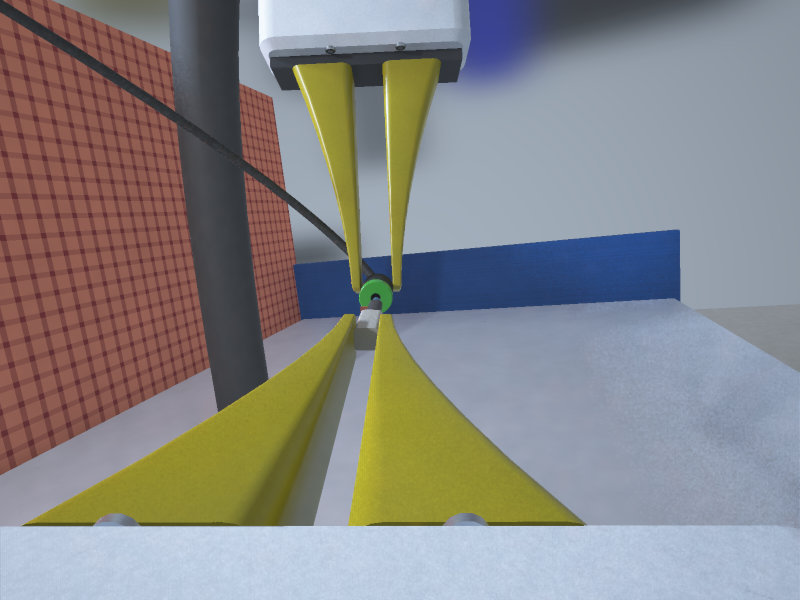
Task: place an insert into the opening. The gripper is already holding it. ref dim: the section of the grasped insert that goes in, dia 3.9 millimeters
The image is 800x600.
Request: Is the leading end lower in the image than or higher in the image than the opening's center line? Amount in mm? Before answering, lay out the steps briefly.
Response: Leading end at (376, 301), opening at (375, 298)
Gap along the axis ≈ 4.9 mm
Pushed straight in, it lands at (377, 299)
Its miss has a component of 0.9 px down in the image
Scale that way ≈ 2.12 px/mm
Offset = 0.9 / 2.12 = 0.4 mm
Final answer: Lower, 0.4 mm
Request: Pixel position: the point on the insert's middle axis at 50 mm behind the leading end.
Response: (368, 332)
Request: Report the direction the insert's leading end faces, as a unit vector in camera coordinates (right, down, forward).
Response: [0.01, -0.20, 0.98]
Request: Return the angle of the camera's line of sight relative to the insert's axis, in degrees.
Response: 13°
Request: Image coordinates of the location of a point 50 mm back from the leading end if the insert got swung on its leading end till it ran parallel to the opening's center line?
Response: (369, 333)
